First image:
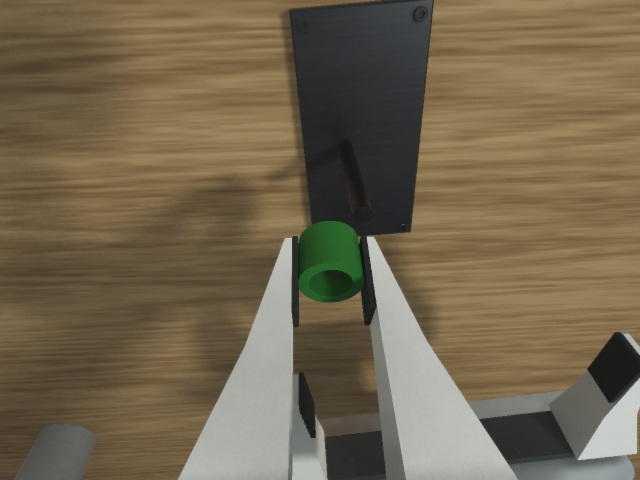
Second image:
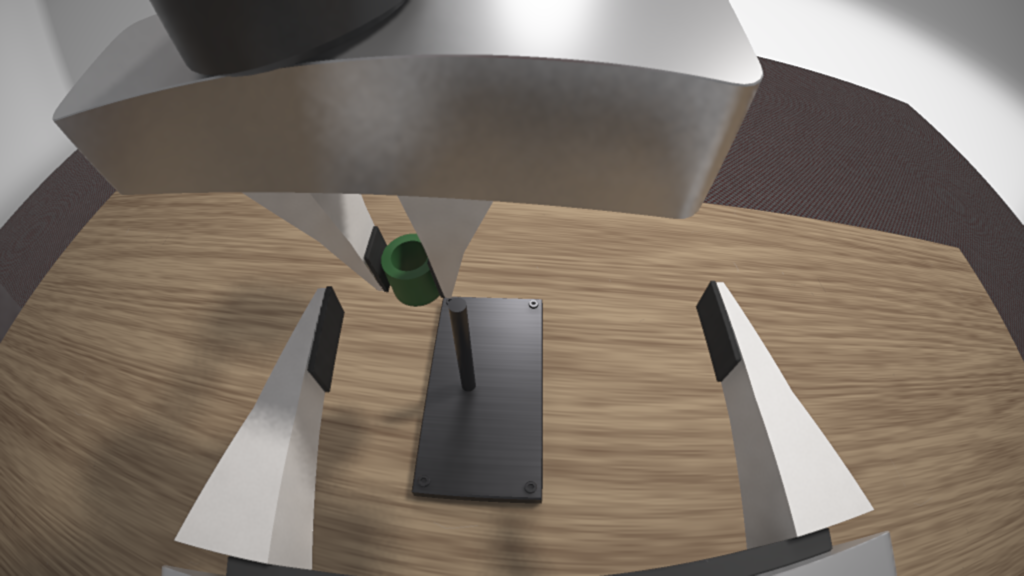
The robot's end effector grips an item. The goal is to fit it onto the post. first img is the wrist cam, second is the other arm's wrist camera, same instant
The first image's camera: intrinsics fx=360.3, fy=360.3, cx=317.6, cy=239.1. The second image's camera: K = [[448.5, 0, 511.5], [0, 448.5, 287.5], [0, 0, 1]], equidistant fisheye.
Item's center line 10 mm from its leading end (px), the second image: (413, 268)
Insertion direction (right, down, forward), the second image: [0.00, 0.67, 0.74]
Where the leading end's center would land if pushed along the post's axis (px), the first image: (326, 221)
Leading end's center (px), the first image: (328, 241)
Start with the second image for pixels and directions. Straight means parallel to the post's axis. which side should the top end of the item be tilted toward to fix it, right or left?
right
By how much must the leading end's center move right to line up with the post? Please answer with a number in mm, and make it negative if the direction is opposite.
13.3
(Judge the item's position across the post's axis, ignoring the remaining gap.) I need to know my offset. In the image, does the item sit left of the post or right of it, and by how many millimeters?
Left of it, 13.3 mm
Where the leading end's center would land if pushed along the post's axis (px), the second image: (423, 305)
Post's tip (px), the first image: (362, 215)
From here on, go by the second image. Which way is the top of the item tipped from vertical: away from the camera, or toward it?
toward
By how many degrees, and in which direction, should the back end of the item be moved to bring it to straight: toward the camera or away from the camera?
8°, away from the camera
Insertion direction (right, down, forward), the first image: [-0.04, -0.60, 0.80]
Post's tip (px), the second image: (457, 304)
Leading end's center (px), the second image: (419, 284)
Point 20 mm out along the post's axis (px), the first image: (371, 249)
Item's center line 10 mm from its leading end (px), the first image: (329, 264)
